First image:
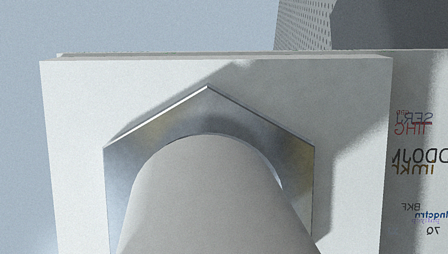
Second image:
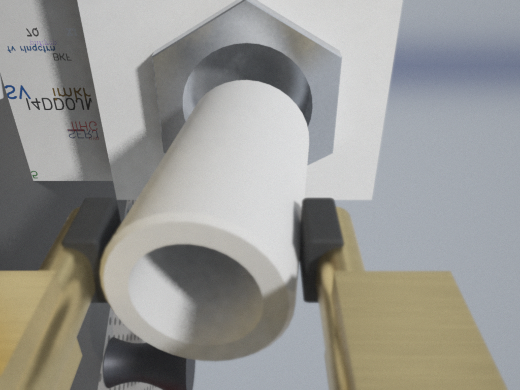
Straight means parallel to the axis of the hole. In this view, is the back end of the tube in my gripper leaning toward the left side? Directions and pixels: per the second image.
Yes

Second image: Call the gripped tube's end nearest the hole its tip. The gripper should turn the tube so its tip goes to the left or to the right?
So the tip goes to the left.

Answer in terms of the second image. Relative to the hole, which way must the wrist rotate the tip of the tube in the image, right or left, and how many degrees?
Left, 7 degrees

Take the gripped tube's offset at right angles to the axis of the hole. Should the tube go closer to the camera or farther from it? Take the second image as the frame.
Closer

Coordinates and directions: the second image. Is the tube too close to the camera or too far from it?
Too far
